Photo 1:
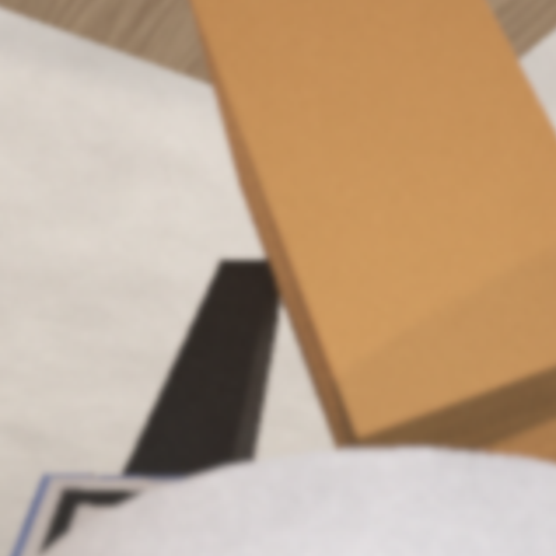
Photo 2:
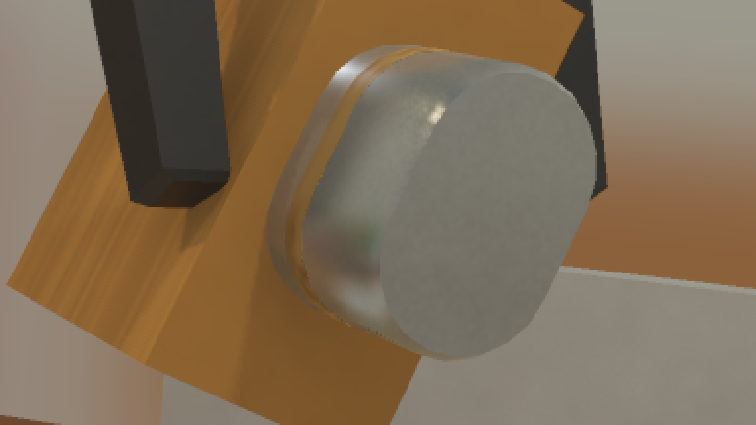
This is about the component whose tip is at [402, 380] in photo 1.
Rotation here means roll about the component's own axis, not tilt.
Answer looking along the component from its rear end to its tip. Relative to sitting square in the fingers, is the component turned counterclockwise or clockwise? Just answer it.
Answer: counterclockwise

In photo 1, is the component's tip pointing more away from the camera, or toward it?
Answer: away
